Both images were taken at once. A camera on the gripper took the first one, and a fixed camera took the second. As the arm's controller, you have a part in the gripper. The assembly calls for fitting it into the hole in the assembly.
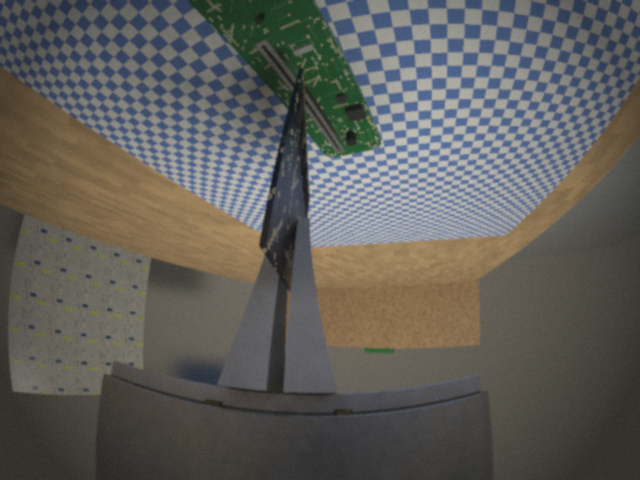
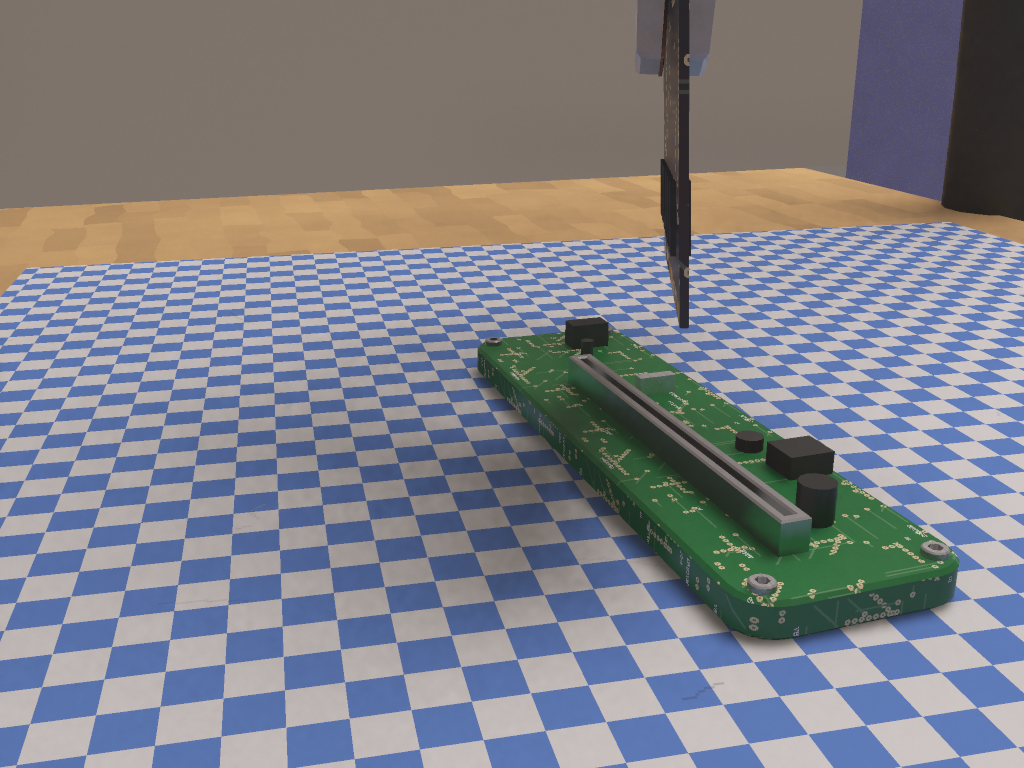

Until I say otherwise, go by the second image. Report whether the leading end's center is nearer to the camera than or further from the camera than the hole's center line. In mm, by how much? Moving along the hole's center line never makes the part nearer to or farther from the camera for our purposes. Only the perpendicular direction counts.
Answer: 0.0 mm
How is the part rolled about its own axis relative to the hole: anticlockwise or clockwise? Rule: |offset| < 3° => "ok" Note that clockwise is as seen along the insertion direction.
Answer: clockwise
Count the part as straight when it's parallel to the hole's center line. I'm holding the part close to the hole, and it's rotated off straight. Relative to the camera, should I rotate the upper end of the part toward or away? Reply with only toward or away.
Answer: toward
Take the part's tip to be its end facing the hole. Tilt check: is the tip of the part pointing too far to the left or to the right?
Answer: right
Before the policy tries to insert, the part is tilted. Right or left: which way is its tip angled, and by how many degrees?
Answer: Right, 3 degrees
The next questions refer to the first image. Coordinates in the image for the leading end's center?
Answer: (306, 149)
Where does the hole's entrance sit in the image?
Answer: (309, 107)
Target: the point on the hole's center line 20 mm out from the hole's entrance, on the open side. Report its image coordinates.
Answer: (307, 132)
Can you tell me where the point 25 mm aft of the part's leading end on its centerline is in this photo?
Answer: (300, 189)
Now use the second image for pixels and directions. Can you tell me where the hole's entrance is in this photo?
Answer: (667, 420)
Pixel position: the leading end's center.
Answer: (674, 281)
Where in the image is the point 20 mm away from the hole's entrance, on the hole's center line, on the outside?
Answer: (671, 333)
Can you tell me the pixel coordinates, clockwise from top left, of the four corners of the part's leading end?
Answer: (664, 252), (671, 252), (688, 325), (678, 325)
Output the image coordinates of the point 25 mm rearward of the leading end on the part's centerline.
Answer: (673, 160)
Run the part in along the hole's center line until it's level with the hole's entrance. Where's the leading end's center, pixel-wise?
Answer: (667, 420)
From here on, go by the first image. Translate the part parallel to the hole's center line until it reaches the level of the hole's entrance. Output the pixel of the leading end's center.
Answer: (309, 107)
